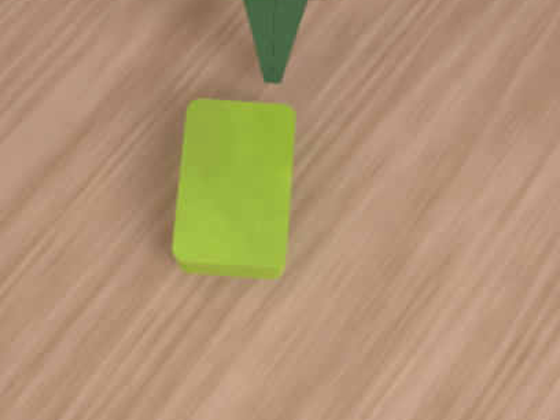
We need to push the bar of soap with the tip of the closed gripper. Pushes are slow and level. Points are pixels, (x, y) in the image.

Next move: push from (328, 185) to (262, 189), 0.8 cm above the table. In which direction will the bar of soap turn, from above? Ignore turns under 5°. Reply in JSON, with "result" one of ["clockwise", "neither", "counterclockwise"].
{"result": "neither"}
